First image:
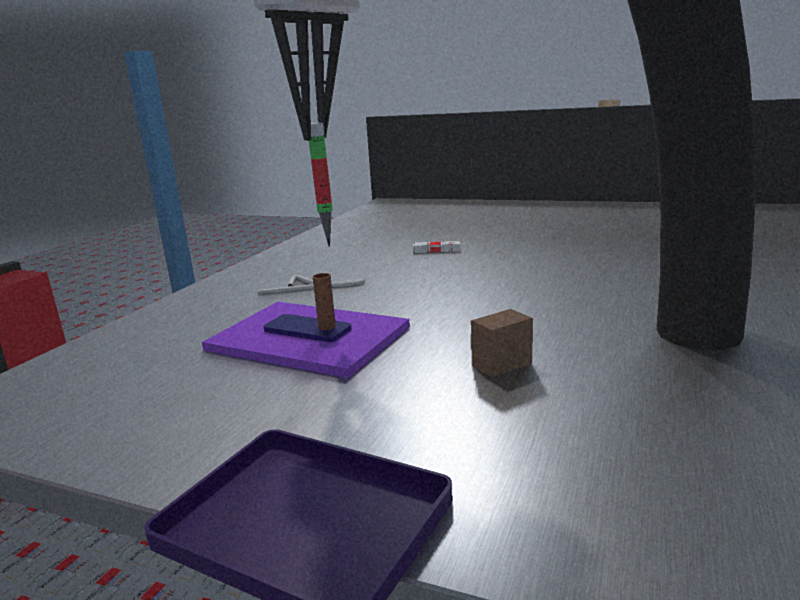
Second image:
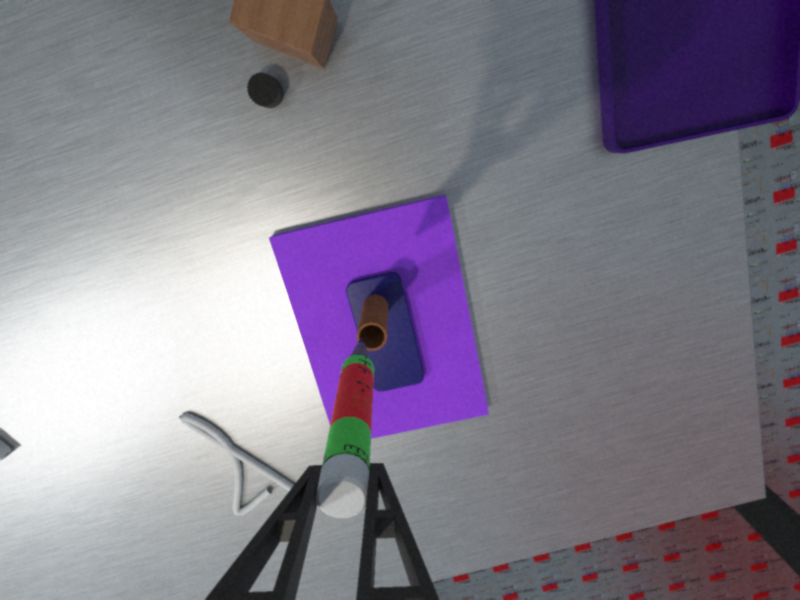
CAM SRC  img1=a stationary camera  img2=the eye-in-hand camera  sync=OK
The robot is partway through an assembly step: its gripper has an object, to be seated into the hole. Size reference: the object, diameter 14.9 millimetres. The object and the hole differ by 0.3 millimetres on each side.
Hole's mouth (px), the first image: (321, 275)
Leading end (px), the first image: (329, 246)
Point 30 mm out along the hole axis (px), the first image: (318, 246)
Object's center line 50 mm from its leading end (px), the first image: (323, 195)
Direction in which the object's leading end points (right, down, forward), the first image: [0.08, 0.93, 0.37]
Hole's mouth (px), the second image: (371, 336)
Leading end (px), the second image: (361, 338)
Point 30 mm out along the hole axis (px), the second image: (369, 358)
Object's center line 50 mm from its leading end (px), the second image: (356, 385)
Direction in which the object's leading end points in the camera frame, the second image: [-0.04, -0.31, 0.95]
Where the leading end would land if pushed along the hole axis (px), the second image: (365, 318)
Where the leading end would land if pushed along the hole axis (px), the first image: (332, 276)

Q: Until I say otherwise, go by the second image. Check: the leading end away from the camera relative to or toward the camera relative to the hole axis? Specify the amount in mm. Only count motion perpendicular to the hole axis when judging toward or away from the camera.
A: Toward, 11.2 mm

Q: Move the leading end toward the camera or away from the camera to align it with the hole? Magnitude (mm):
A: Away, 11.2 mm

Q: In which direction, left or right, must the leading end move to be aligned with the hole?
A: Right

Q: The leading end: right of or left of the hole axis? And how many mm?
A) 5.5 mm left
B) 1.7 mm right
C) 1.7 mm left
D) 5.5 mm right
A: A

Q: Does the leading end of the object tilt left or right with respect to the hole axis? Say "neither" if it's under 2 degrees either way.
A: neither
